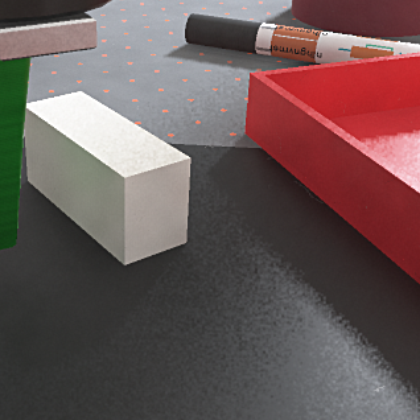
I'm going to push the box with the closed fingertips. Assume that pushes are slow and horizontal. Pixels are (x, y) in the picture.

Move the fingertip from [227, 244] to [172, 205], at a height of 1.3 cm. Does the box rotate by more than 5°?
No
